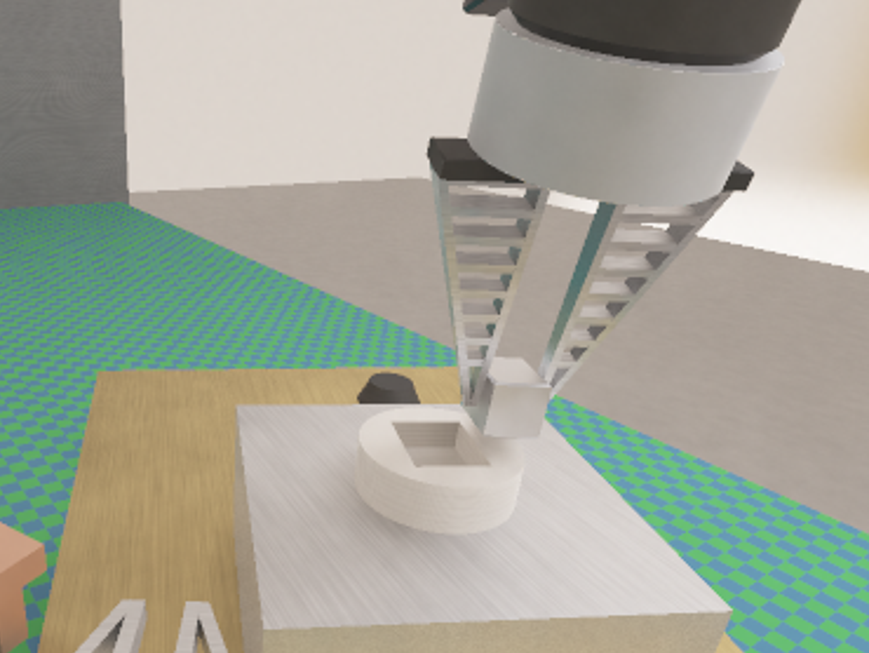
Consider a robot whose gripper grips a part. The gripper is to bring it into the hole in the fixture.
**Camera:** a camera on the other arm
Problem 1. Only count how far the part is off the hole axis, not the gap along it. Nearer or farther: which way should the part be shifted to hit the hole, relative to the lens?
Nearer

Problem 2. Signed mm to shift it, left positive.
19.2 mm

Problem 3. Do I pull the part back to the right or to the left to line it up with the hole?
left
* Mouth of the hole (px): [438, 442]
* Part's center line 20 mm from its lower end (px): [509, 372]
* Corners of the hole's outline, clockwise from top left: [390, 422], [459, 421], [491, 465], [415, 466]
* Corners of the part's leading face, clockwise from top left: [462, 407], [509, 409], [534, 439], [484, 437]
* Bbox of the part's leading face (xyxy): [462, 407, 534, 439]
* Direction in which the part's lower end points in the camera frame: [-0.08, 0.91, 0.42]
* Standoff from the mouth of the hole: 8.3 mm
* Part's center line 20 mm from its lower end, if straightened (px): [507, 373]
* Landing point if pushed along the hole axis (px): [493, 442]
